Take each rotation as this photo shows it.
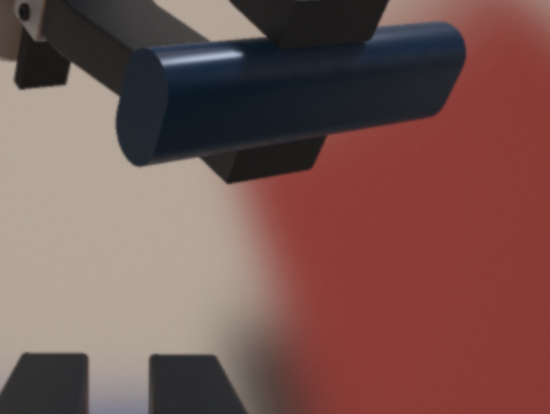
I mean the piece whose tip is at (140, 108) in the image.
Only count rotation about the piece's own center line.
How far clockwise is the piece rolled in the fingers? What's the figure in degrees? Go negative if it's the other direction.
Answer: -3
